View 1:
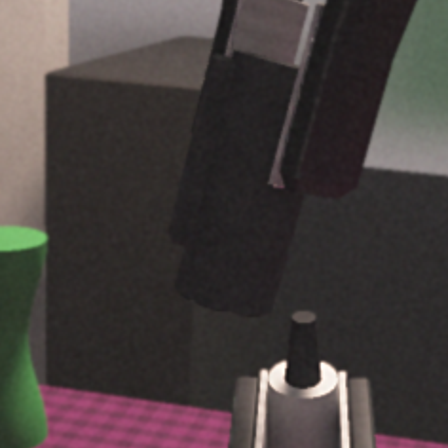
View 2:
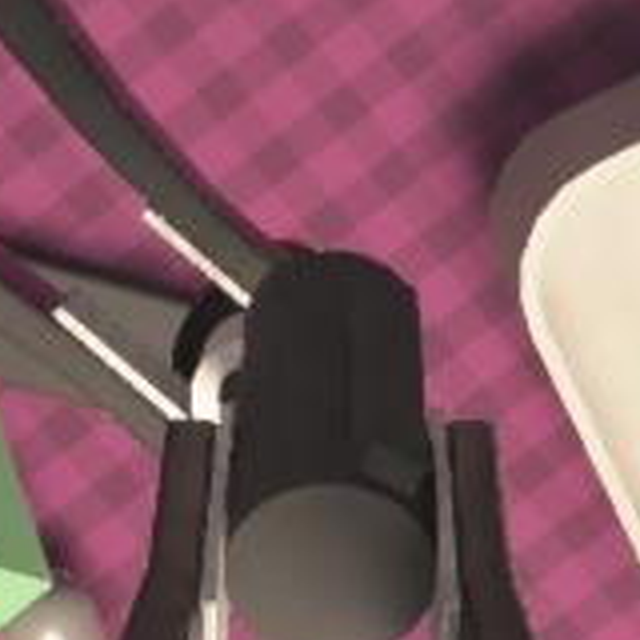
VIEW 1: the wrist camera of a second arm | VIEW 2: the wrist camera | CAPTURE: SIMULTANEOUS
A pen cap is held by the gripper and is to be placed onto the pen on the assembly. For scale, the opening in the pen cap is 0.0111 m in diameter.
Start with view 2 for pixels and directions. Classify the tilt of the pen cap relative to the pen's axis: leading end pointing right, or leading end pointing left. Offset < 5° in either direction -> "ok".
ok
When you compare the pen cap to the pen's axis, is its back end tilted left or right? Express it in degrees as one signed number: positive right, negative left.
1.4
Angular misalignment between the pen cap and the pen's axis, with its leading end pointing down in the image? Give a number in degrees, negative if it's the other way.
-20.8
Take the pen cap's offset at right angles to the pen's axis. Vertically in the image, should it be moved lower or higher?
Lower
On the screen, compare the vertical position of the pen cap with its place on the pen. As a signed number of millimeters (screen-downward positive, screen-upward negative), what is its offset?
-7.7 mm
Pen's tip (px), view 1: (303,316)
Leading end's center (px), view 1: (223,298)
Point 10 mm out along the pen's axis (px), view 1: (304,248)
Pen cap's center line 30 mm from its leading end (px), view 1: (283,72)
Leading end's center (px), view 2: (332,325)
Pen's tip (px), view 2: (240,420)
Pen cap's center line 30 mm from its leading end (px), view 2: (330,564)
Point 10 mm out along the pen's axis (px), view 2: (229,447)
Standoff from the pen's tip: 2.4 mm
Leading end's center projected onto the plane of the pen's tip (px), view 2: (333,321)
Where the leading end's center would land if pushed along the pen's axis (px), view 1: (223,314)
